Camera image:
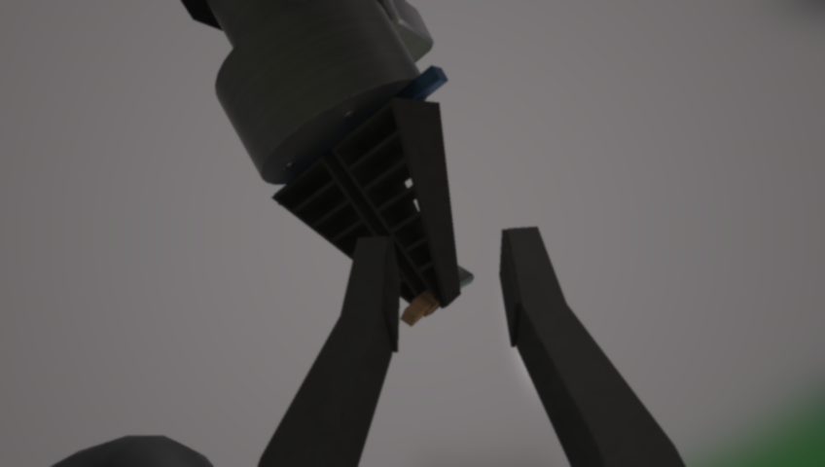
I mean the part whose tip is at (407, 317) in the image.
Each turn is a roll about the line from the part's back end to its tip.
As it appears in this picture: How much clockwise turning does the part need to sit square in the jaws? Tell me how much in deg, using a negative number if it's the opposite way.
32
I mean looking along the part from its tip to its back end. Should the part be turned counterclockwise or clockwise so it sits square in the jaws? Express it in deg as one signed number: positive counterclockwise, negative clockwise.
-32
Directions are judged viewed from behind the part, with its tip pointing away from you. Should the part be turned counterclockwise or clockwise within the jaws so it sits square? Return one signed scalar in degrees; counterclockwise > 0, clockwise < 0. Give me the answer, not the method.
32
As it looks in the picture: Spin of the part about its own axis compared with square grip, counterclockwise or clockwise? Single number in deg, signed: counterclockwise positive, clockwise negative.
32
